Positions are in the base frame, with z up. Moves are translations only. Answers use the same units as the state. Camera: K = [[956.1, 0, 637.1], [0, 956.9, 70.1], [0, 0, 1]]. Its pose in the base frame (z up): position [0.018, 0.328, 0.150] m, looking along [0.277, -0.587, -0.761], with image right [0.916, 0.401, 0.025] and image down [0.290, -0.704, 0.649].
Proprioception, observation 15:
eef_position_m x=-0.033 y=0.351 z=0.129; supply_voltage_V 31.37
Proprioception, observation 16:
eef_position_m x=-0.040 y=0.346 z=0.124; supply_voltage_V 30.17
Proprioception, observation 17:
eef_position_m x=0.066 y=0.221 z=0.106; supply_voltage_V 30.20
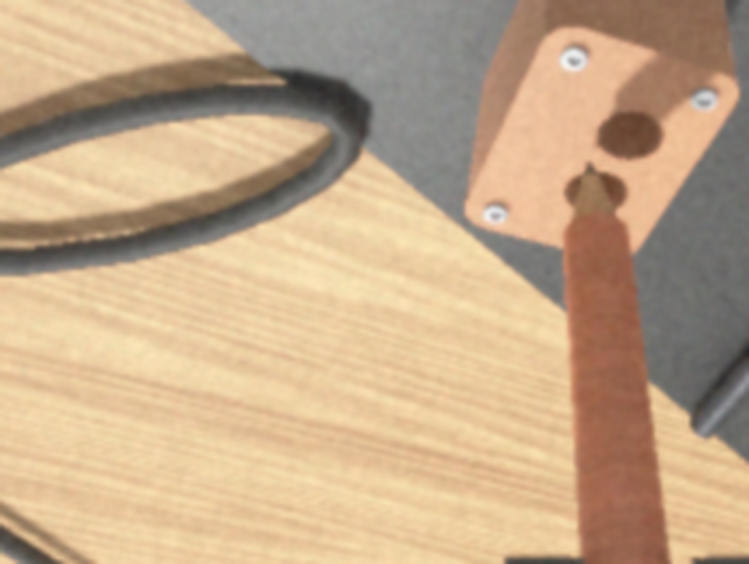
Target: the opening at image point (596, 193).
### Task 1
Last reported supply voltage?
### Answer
30.20 V
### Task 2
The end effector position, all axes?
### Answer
x=0.066 y=0.221 z=0.106
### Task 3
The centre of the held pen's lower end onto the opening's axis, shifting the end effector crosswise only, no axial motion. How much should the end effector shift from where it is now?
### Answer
x=0.005 y=-0.009 z=0.000
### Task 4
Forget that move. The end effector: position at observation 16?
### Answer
x=-0.040 y=0.346 z=0.124
